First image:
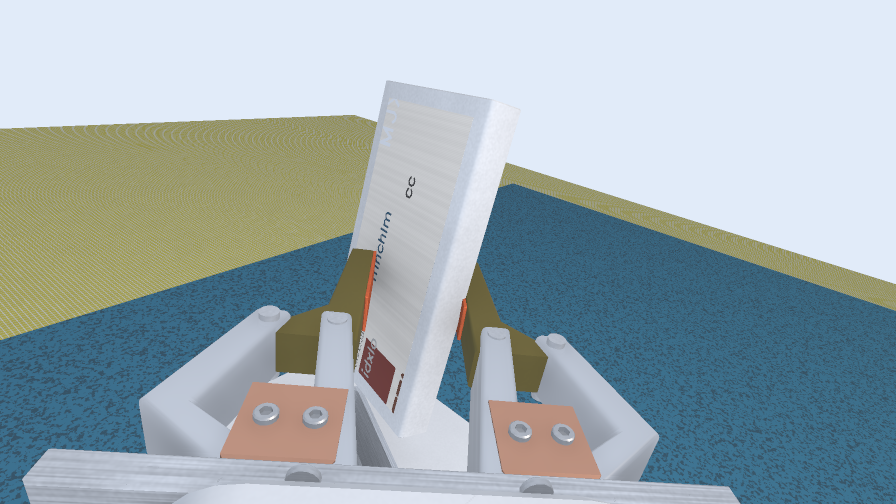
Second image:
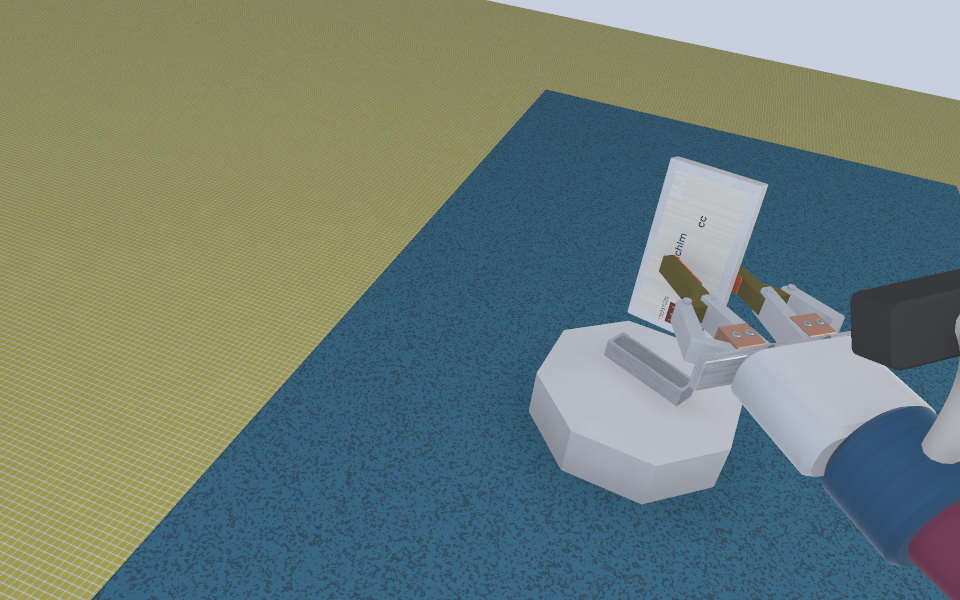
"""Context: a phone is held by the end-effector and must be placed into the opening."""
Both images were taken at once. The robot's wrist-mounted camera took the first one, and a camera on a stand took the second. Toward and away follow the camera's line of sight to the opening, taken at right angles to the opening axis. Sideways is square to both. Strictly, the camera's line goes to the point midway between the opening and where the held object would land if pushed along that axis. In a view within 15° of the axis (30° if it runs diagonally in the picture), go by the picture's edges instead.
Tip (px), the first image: (372,386)
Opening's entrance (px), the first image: (363,440)
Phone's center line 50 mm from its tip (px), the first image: (407,248)
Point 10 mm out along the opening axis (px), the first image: (365,420)
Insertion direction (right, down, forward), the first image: [-0.16, 0.89, 0.43]
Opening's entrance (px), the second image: (651,360)
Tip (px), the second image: (669,327)
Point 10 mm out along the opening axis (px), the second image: (655,348)
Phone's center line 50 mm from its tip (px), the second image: (693,250)
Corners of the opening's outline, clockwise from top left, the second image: (612,341), (623,334), (692,380), (681,388)
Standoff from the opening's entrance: 3.05 cm
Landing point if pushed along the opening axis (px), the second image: (656,365)
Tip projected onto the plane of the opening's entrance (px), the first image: (365,450)
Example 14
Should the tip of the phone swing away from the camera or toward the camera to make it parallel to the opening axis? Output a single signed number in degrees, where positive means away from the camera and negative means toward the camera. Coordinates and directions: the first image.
9.2
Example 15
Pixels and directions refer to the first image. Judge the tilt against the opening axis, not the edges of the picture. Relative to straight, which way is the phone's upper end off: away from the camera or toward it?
Its upper end is off away from the camera.
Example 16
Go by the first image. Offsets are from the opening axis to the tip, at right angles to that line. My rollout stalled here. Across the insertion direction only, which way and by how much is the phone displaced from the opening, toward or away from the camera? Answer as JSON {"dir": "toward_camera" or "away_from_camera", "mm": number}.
{"dir": "toward_camera", "mm": 4.8}
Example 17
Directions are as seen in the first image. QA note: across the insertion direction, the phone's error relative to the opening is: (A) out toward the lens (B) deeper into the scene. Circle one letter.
A
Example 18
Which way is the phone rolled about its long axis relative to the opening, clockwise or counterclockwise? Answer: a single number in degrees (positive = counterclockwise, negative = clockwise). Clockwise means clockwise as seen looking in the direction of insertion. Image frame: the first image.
8.2
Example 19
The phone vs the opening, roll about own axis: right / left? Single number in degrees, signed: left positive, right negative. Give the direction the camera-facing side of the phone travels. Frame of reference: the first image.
-8.2
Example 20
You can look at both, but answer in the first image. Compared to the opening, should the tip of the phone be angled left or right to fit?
Right.
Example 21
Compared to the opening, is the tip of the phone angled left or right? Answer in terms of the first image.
Left.
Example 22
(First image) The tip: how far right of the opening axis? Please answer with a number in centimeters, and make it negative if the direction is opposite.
0.11
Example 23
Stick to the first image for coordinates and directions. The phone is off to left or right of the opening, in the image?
Right
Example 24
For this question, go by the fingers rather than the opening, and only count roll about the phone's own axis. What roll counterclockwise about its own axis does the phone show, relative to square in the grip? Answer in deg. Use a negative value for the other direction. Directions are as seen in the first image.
32.0
